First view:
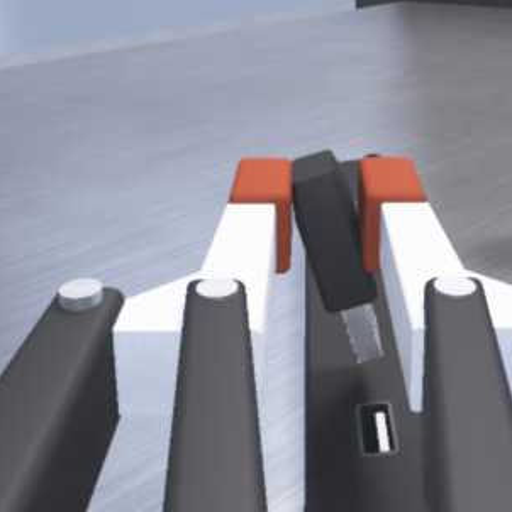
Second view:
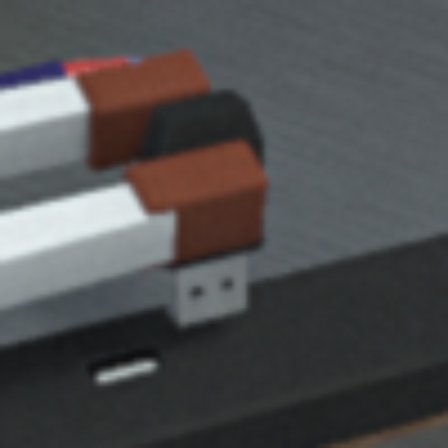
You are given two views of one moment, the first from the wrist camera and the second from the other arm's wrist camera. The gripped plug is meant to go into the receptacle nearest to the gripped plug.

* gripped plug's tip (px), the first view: (368, 343)
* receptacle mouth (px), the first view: (376, 427)
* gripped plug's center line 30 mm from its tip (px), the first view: (321, 197)
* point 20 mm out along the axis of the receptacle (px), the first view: (364, 322)
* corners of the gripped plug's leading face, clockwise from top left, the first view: (354, 329), (377, 323), (383, 357), (358, 364)
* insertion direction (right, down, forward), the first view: [0.12, 0.96, 0.25]
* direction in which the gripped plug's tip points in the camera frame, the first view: [0.29, 0.93, 0.24]
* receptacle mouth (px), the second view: (124, 364)
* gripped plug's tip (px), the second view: (208, 311)
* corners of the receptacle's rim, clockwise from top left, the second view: (82, 363), (154, 344), (166, 365), (93, 384)
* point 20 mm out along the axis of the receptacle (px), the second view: (124, 271)
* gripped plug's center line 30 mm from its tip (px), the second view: (202, 143)
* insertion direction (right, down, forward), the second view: [0.02, 0.72, 0.70]
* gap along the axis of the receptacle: 7.5 mm
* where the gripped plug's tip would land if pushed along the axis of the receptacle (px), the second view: (206, 345)
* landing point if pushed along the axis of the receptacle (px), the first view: (372, 378)
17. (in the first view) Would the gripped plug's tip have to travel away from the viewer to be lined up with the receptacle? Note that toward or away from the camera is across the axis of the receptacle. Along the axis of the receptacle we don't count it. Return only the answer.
no
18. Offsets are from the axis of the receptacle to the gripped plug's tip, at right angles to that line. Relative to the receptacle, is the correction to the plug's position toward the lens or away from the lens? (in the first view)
Toward the lens
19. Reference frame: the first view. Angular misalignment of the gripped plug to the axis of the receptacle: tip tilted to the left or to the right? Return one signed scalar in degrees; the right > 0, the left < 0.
9.9
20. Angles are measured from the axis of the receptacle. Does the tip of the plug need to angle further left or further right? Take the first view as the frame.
Further left
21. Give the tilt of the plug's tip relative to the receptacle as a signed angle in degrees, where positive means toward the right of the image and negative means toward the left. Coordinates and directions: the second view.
+3.6°
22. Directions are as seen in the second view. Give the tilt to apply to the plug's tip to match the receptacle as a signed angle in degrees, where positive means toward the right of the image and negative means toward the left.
-3.6°
